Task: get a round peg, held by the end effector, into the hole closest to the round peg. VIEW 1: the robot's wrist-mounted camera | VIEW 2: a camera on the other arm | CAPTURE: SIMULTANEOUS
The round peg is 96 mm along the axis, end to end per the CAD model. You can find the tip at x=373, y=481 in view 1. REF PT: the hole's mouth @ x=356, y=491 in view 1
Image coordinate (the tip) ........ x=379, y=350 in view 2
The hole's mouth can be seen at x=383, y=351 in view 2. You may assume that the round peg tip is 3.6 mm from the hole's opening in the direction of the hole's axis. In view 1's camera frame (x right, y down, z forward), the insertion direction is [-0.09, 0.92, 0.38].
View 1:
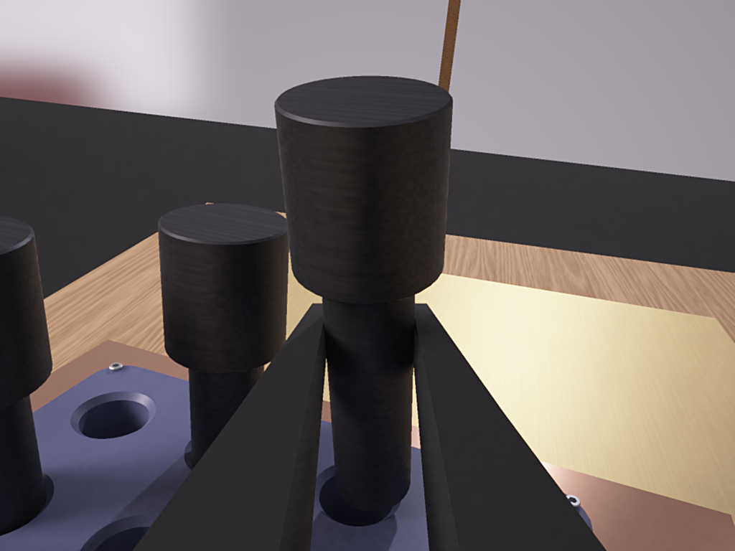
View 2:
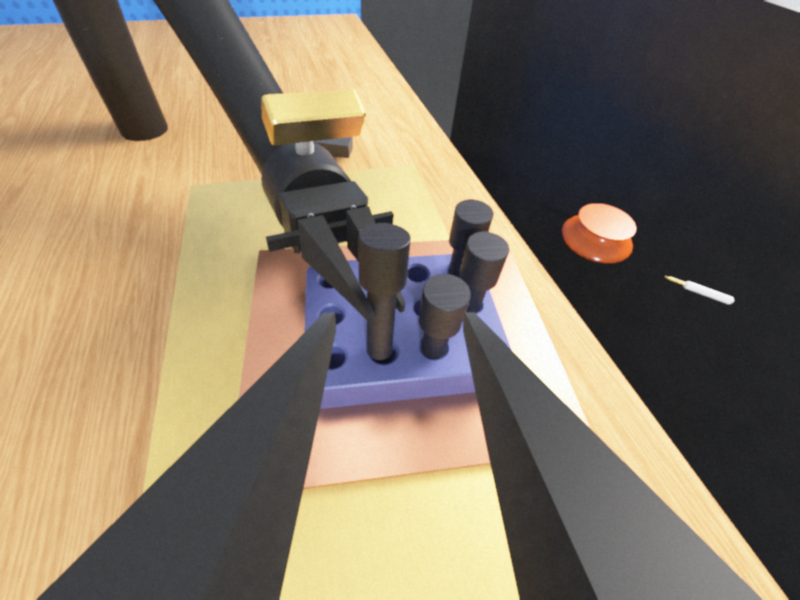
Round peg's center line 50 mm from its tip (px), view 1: x=369, y=322
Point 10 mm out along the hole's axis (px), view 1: x=359, y=460
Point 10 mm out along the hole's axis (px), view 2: x=384, y=344
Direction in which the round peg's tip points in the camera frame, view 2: [-0.07, 0.77, 0.64]
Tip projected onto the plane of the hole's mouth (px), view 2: x=379, y=353
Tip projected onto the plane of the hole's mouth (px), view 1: x=372, y=492
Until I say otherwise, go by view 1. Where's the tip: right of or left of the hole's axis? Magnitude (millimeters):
Right, 3.9 mm
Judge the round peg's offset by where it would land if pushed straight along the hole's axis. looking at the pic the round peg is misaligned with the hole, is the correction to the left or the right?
to the left
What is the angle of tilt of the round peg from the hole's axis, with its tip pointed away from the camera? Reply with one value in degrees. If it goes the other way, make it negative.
10
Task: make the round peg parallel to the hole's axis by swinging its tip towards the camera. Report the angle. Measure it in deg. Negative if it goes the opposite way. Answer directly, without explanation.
10
